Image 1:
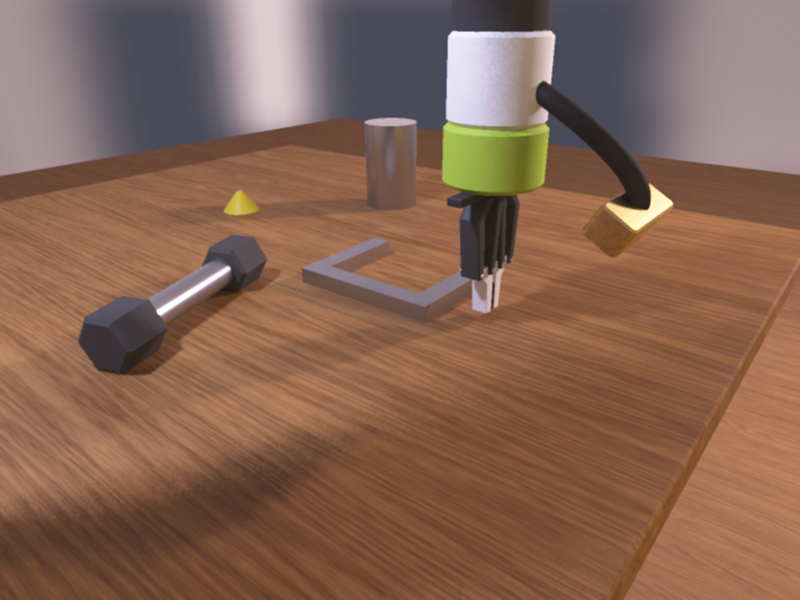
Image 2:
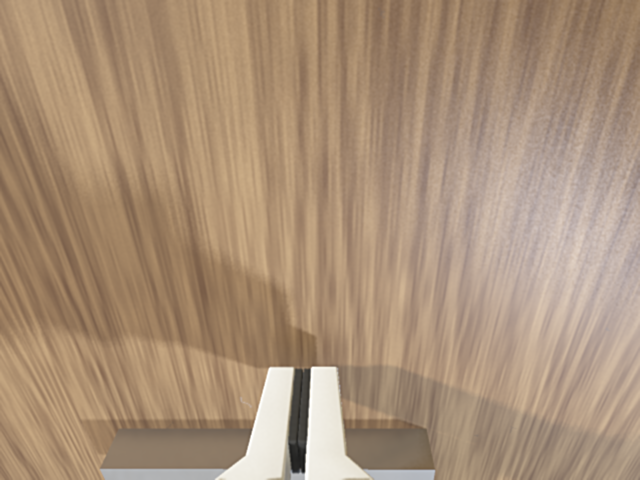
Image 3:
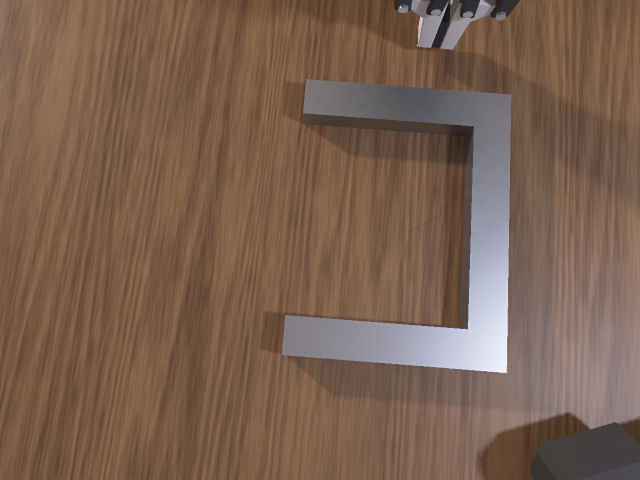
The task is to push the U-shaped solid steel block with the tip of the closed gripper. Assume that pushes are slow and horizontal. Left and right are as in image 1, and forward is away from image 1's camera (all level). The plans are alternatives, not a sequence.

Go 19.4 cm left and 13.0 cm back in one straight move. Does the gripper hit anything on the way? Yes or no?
No

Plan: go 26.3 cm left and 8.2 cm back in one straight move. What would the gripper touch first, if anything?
The U-shaped solid steel block

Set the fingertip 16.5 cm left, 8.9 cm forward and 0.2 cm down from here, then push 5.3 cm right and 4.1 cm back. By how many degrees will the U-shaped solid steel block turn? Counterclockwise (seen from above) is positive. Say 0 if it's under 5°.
11

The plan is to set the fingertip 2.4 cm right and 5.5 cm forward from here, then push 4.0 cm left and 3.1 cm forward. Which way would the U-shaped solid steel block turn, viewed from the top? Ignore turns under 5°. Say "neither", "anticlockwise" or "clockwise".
anticlockwise

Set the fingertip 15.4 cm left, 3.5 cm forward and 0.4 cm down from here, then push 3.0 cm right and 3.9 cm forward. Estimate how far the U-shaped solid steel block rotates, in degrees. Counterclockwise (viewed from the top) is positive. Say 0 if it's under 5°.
-15

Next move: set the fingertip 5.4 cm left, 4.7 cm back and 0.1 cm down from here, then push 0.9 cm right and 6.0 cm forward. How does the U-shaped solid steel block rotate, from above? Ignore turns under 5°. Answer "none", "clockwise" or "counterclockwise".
counterclockwise

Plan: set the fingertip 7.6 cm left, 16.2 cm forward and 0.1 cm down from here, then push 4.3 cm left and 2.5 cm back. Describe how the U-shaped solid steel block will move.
It slides, and turns counterclockwise by about 20° (seen from above).

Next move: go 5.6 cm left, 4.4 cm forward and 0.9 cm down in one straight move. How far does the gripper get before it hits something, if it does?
About 2.7 cm

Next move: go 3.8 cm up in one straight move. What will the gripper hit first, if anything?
Nothing

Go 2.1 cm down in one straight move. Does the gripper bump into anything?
Yes
